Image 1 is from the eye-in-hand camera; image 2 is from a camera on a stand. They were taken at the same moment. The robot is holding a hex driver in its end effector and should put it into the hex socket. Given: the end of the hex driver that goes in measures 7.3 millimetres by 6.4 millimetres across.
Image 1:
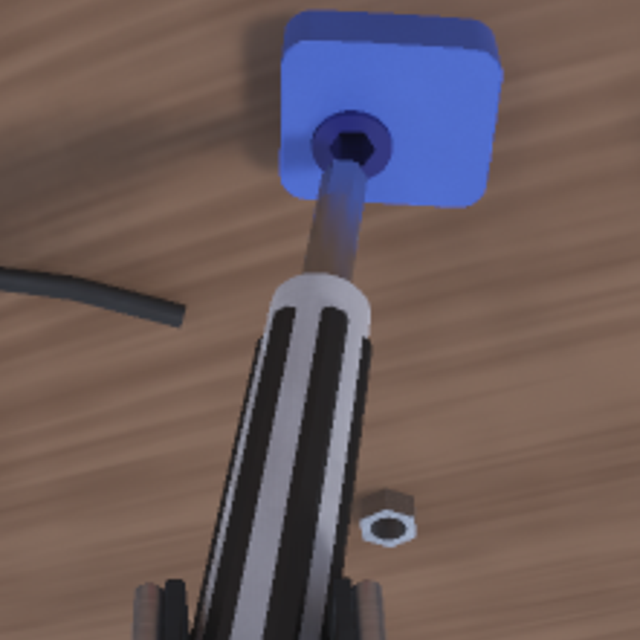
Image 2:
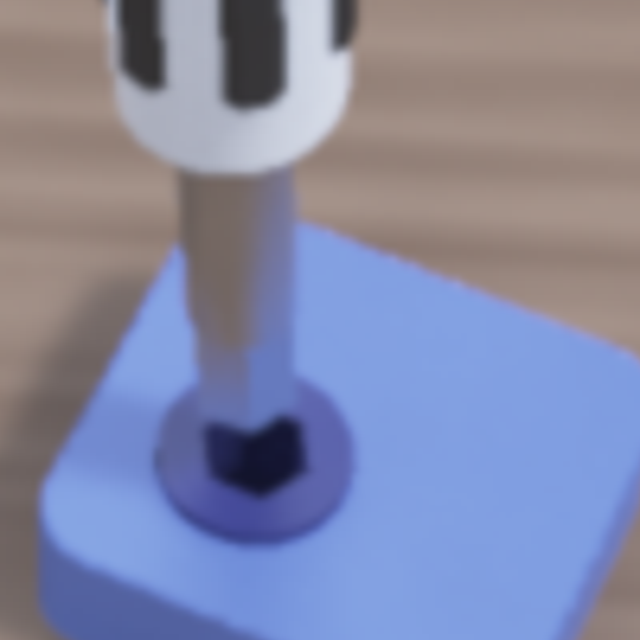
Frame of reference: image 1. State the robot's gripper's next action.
Swing the hex driver's rear end 5° right, pivoting on its tip. Shift the hex driver 1.1 mm right. Then slide it straight in.
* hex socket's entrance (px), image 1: [352, 149]
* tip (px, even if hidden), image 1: [344, 175]
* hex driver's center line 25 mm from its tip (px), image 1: [327, 273]
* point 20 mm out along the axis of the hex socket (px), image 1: [351, 220]
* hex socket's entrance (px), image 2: [255, 449]
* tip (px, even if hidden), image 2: [245, 389]
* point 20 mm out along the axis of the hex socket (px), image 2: [274, 285]
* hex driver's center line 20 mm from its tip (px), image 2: [237, 211]
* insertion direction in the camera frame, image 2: [0.00, 0.53, 0.85]
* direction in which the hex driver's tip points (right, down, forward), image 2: [0.08, 0.55, 0.83]
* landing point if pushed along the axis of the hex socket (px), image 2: [238, 448]
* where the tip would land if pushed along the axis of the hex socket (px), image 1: [345, 150]

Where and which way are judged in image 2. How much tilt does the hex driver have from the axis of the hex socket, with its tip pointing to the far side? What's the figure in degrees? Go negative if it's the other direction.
-1
